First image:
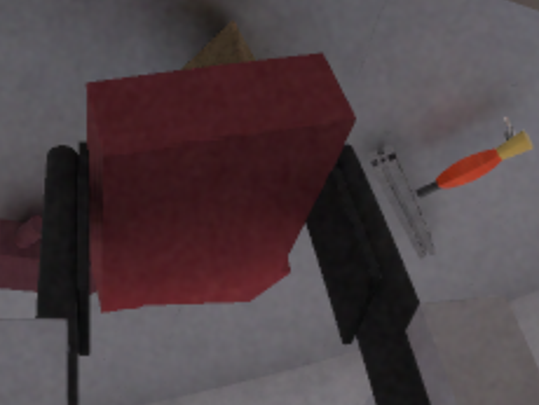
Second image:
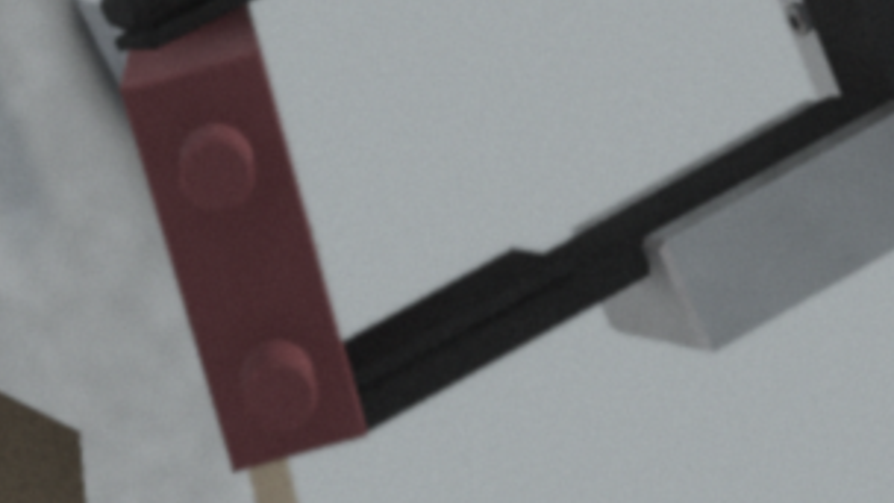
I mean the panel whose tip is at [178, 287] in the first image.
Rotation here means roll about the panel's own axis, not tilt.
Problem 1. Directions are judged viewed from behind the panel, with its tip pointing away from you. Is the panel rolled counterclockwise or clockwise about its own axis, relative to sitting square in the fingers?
Counterclockwise
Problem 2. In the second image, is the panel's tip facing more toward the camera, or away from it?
Toward
